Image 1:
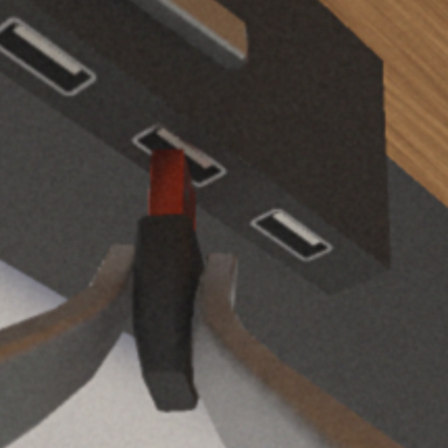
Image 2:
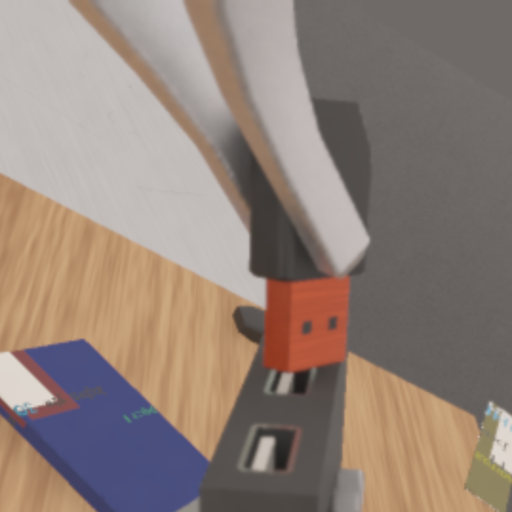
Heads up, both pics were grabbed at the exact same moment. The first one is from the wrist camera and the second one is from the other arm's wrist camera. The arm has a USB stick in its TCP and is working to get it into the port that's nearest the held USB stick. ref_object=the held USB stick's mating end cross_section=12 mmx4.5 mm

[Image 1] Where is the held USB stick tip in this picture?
(174, 173)
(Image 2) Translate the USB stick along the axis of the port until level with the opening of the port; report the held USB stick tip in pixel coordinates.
(304, 377)
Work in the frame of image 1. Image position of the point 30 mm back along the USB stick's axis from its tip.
(170, 368)
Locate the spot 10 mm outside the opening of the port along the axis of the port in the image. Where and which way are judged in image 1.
(174, 213)
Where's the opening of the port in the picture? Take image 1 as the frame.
(180, 155)
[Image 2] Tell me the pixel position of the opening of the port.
(291, 378)
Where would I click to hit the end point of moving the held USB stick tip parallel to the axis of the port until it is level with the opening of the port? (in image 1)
(175, 163)
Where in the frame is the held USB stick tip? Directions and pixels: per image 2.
(305, 364)
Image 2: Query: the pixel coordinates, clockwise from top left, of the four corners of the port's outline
(278, 362), (312, 365), (305, 395), (268, 392)
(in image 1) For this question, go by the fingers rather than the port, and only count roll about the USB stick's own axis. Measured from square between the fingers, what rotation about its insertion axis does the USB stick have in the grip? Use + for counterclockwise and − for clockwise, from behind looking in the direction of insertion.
8°
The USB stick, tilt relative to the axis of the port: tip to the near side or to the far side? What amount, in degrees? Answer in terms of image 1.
Near side, 3 degrees
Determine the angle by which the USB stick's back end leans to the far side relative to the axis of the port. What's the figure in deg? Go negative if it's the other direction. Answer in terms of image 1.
3
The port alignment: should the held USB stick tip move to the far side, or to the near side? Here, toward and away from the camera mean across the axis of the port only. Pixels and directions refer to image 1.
Near side
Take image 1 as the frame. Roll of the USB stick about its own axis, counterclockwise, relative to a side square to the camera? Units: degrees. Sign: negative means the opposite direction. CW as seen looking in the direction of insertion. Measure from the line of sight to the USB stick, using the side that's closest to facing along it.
10
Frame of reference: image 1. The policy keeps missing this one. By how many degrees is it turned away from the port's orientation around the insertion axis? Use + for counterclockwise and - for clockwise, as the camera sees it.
-36°
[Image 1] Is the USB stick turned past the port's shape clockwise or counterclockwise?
clockwise
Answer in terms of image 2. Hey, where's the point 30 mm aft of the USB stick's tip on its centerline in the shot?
(315, 127)
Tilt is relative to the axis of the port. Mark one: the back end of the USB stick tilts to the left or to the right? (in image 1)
right
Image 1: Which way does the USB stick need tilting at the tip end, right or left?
Right
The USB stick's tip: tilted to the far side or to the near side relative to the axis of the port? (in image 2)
Near side
